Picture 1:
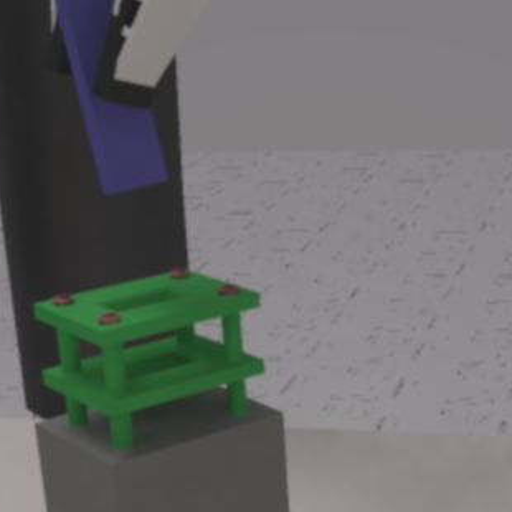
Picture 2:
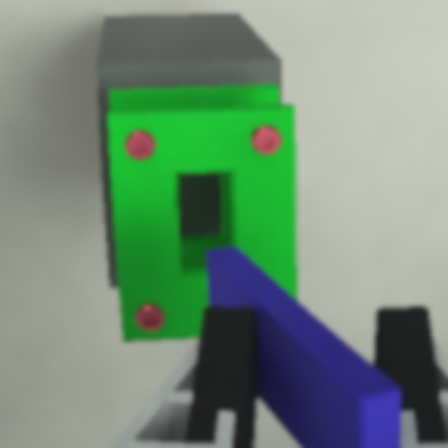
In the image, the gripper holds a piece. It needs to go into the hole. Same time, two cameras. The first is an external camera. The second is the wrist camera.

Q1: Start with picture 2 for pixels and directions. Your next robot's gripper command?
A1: Tilt the piece's rear end 13 degrees left, pivoting on its tip. Then guide it straight in.
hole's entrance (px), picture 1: (144, 298)
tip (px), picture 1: (136, 187)
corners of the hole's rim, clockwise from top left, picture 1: (98, 303), (168, 287), (188, 294), (118, 311)
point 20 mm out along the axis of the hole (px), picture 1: (135, 218)
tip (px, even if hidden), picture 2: (222, 292)
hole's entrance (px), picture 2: (206, 226)
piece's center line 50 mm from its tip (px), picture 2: (370, 443)
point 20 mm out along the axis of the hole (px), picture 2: (217, 269)
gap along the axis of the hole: 27.3 mm
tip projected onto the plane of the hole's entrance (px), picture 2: (206, 231)
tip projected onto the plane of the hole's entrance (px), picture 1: (147, 298)
